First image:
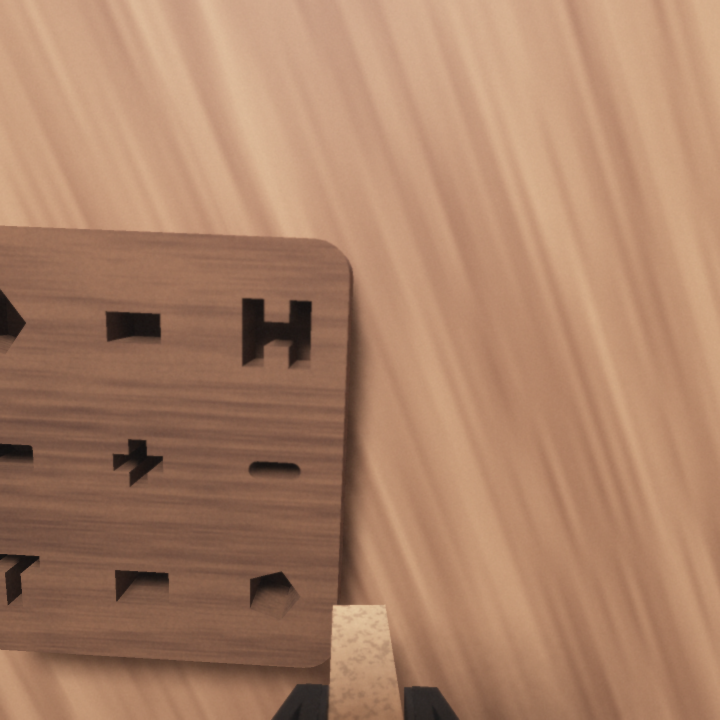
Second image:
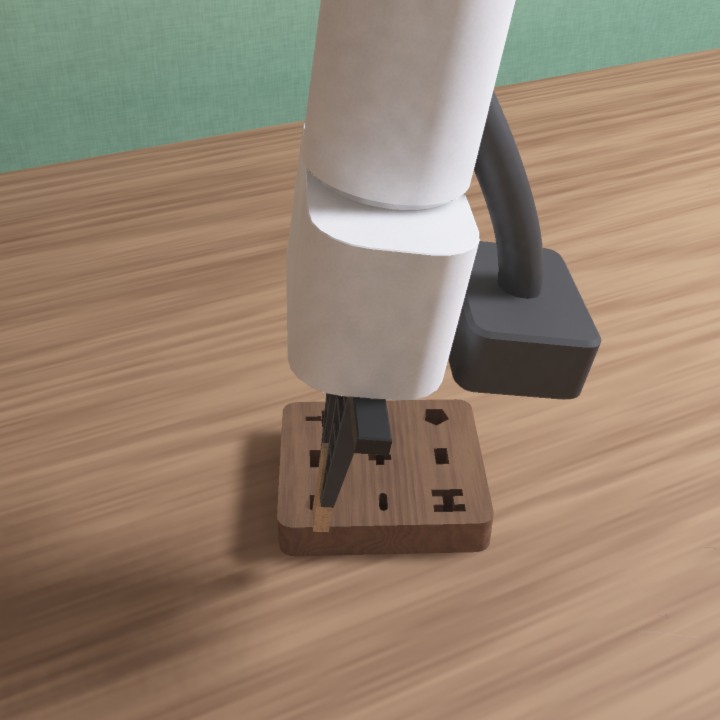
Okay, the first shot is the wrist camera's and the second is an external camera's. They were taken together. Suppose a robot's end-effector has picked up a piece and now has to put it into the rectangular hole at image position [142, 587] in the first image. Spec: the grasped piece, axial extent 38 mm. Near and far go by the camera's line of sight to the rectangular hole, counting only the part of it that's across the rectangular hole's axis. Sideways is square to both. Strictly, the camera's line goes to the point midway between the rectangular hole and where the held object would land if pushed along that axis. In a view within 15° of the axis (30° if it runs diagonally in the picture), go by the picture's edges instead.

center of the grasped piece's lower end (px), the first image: (359, 620)
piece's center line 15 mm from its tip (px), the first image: (362, 678)
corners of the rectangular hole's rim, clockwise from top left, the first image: (114, 569), (168, 572), (169, 605), (116, 602)
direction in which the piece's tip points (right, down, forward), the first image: [-0.03, -0.04, 1.00]
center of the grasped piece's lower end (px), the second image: (320, 522)
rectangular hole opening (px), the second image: (317, 458)
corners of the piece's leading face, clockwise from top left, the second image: (312, 512), (327, 513), (328, 532), (312, 532)
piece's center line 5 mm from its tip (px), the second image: (321, 513)
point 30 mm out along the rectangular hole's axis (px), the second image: (316, 403)
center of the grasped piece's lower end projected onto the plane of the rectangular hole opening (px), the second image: (320, 535)
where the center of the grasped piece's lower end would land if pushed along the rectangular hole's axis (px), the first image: (360, 595)
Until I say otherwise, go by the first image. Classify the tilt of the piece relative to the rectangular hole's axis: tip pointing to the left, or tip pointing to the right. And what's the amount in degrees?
1° left
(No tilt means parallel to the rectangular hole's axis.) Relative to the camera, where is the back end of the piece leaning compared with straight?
Toward the camera
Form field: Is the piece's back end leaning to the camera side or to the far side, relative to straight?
The back end leans 8° to the camera side.
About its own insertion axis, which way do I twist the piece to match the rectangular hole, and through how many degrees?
Clockwise, through 2 degrees.
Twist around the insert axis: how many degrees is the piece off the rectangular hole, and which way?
2°, counterclockwise
